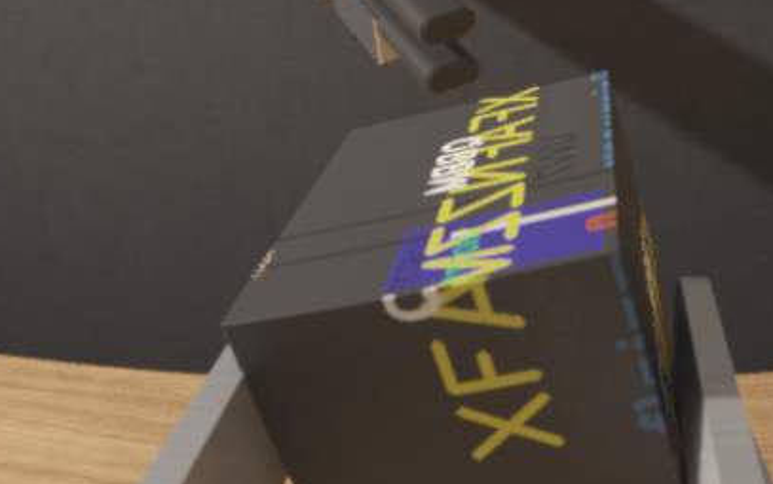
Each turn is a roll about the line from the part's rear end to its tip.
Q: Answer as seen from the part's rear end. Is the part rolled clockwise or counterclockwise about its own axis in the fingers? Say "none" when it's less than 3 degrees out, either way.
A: Counterclockwise

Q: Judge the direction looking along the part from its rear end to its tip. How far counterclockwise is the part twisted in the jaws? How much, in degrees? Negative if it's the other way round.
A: 14.1

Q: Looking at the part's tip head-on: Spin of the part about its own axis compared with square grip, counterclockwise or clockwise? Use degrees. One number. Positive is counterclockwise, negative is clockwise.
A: -14.1
